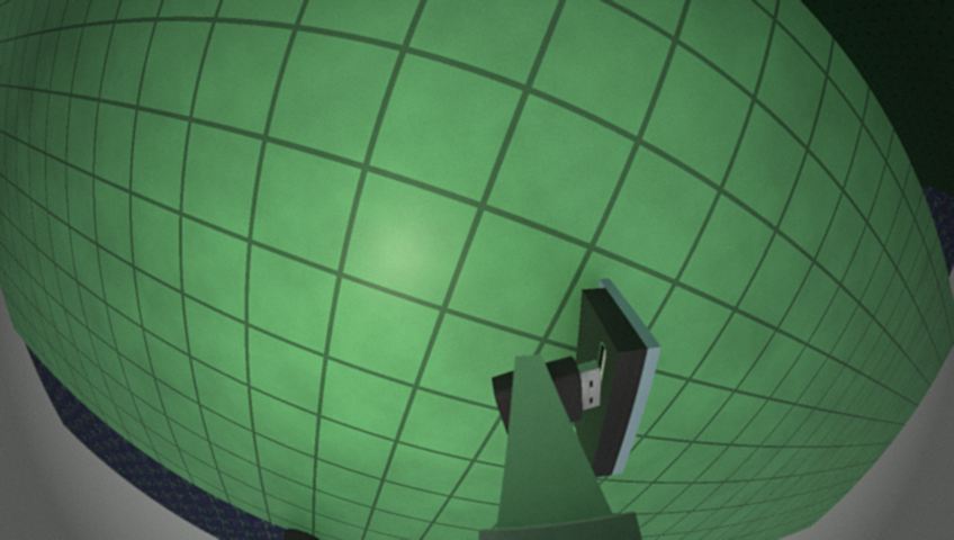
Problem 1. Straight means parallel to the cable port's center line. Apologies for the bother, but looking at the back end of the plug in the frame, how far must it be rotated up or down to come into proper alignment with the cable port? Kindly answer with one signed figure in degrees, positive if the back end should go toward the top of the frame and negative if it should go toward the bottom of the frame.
+10°

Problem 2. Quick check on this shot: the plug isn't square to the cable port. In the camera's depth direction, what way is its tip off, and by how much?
Toward the camera, 5°

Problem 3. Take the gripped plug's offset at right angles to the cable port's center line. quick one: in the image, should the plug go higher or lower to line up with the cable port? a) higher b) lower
a

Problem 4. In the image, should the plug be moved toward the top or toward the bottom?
Top

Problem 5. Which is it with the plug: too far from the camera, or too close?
Too close to the camera, 11.9 mm.

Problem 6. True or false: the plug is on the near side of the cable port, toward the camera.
True

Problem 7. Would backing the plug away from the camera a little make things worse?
No
